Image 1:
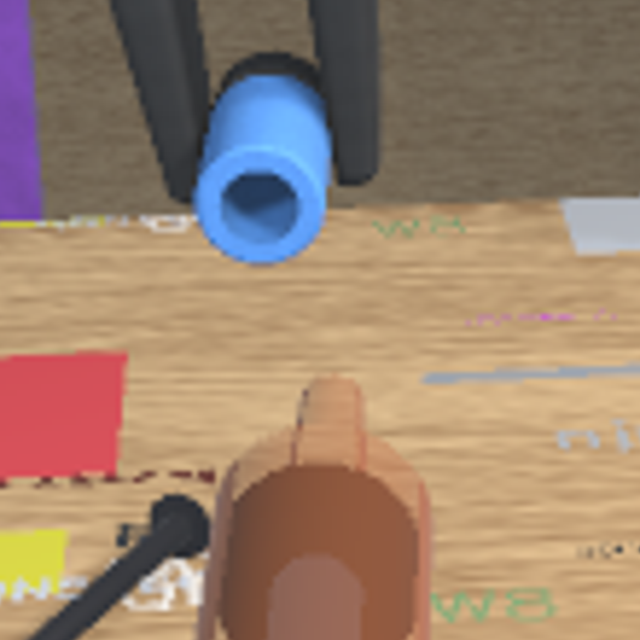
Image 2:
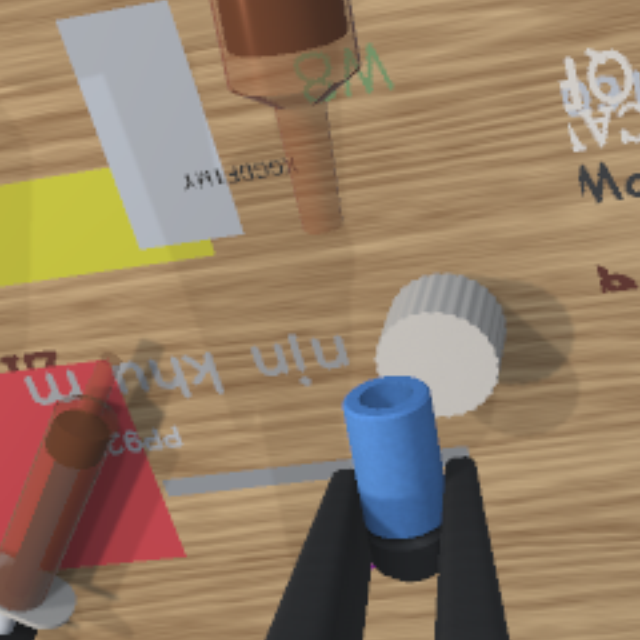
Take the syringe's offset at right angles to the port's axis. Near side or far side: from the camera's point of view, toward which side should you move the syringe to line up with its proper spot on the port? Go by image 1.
Near side
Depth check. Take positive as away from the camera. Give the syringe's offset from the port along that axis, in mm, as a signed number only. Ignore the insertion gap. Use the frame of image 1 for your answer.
+7.2
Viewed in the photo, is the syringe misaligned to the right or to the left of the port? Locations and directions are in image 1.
Right
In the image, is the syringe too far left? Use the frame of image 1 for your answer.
No
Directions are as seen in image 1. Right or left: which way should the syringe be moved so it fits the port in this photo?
left
